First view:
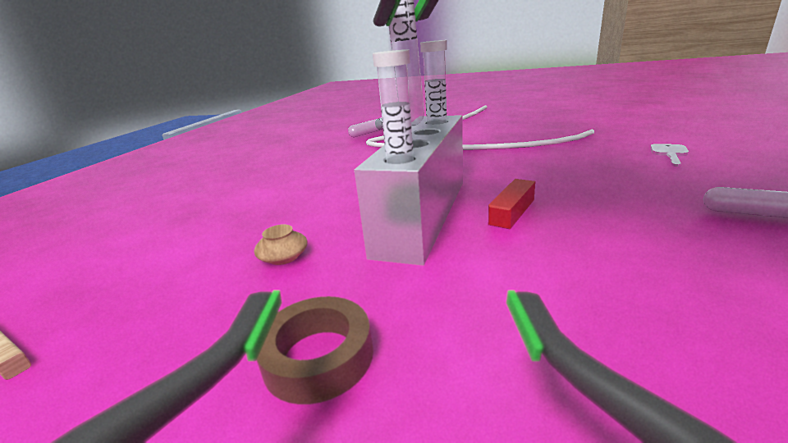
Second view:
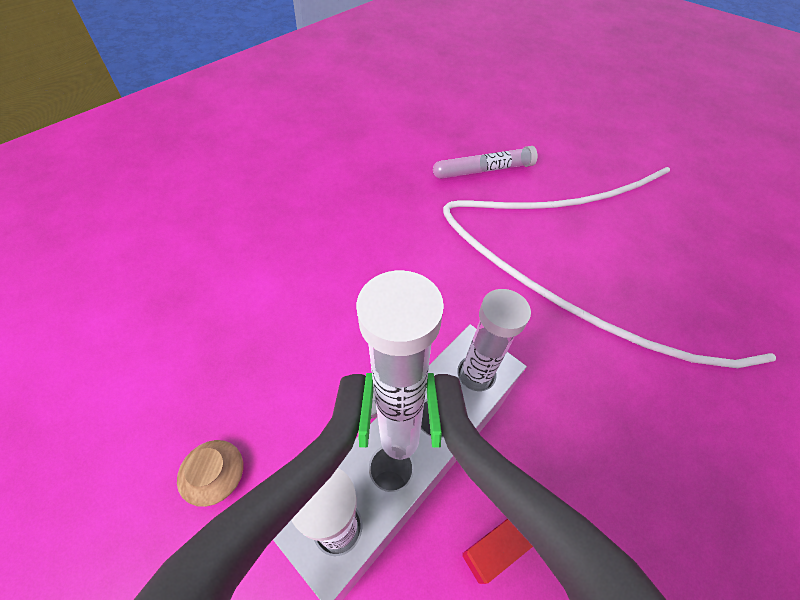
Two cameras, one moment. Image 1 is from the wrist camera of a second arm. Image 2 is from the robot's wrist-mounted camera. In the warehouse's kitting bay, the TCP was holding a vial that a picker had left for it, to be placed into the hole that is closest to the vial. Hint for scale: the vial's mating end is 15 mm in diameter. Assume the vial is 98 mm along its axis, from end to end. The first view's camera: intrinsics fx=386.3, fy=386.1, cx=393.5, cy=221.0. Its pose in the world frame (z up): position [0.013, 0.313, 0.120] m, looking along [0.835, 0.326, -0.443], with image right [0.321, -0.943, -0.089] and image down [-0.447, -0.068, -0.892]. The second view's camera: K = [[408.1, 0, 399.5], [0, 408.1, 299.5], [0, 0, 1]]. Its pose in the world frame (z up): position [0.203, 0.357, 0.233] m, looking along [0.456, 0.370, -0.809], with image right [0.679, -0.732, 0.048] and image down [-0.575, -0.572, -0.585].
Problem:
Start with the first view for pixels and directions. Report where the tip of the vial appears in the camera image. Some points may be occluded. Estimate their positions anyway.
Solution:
(413, 125)
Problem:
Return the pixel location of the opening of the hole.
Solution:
(414, 143)
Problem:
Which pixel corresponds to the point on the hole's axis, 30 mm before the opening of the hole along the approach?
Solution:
(411, 93)
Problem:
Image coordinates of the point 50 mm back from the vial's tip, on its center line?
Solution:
(403, 37)
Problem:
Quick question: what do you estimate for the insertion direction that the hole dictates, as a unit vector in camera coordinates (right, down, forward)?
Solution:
[0.09, 0.89, 0.44]
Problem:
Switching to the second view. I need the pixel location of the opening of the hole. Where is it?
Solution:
(391, 467)
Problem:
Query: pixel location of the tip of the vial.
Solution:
(400, 444)
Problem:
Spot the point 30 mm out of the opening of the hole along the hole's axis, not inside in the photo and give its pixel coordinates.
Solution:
(394, 445)
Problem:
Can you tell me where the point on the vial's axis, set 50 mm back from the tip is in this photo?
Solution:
(400, 395)
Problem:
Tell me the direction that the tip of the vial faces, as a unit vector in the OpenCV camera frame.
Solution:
[0.00, 0.58, 0.81]
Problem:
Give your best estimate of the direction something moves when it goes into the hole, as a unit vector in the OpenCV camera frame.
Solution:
[-0.05, 0.59, 0.81]
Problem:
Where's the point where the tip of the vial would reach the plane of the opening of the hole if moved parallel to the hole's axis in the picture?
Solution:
(398, 451)
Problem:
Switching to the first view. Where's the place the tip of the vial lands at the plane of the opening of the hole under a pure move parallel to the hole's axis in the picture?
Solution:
(414, 140)
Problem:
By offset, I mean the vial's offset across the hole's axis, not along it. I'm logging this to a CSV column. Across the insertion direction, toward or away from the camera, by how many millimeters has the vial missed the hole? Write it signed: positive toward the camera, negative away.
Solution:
-7.2
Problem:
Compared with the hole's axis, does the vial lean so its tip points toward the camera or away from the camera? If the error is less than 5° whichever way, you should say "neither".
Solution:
neither
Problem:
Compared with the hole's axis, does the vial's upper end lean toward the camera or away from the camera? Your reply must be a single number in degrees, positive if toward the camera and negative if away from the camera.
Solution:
+1
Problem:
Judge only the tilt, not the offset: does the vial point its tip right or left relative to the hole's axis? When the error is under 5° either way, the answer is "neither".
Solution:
neither
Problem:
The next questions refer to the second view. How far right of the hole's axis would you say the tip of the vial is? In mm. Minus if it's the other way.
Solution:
+3.0
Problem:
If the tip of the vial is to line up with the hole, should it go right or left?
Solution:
left
